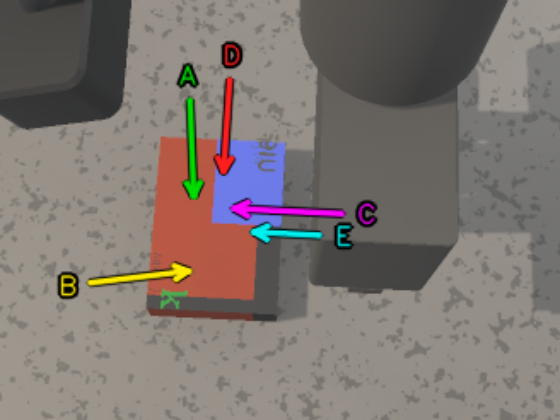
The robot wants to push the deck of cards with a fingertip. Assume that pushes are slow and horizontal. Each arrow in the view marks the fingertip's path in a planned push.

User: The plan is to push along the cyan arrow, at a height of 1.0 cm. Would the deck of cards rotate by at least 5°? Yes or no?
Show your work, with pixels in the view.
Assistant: The push goes from (319, 235) to (254, 232).
In the view, it goes mostly left.
The center of mass is at (218, 229).
The push's line passes through the center of mass.
Pushing left, through the center of mass, slides it with almost no turn.
Answer: No
